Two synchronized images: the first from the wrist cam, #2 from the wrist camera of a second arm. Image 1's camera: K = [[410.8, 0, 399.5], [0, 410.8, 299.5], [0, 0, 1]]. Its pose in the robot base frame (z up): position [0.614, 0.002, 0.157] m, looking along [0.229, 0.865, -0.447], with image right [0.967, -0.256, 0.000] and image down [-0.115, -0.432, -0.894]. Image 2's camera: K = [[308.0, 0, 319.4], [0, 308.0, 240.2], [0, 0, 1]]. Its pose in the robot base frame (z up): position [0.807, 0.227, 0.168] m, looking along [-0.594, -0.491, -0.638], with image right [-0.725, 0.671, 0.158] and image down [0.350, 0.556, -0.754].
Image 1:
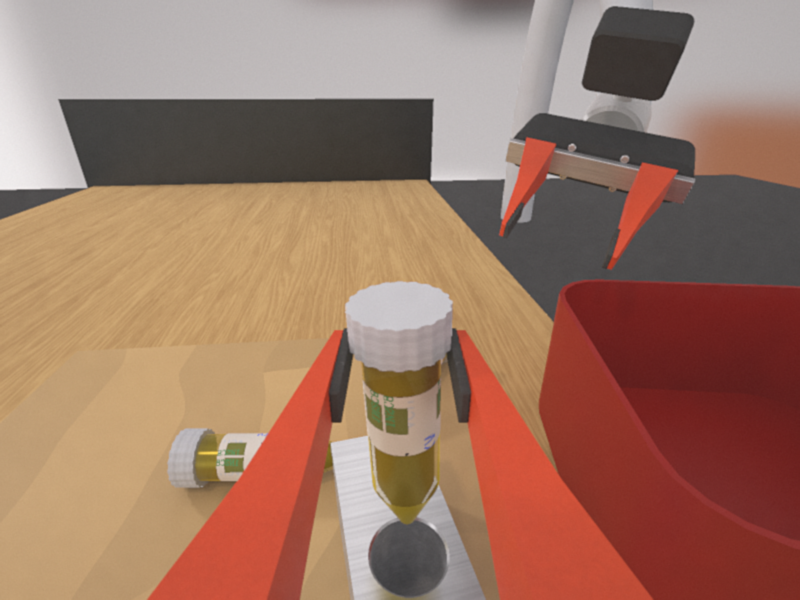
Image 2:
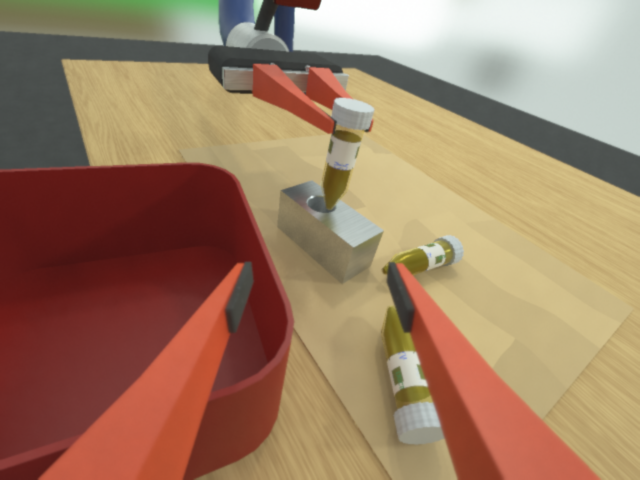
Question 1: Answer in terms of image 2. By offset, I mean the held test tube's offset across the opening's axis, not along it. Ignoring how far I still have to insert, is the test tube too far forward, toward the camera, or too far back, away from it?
It's too far forward.
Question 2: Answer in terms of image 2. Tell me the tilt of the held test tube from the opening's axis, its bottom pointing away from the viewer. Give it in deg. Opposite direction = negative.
-1
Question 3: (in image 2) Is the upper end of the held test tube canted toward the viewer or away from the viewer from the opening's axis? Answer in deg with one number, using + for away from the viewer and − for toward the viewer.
+1
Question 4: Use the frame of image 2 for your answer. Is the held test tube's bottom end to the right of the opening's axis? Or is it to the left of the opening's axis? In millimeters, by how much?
6 mm right
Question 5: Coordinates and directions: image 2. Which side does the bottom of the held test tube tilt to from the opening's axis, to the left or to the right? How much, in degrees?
2° left
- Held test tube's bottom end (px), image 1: [407, 516]
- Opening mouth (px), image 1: [408, 553]
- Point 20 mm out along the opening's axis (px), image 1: [409, 512]
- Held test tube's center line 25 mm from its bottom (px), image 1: [405, 465]
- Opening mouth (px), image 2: [321, 203]
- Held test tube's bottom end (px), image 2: [328, 207]
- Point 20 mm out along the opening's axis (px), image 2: [325, 183]
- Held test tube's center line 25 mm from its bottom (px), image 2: [335, 181]
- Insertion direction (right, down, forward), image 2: [-0.16, 0.75, 0.64]
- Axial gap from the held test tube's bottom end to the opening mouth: 3 mm
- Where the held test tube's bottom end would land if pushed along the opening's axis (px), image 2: [328, 210]
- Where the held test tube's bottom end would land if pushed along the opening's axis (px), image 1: [407, 522]
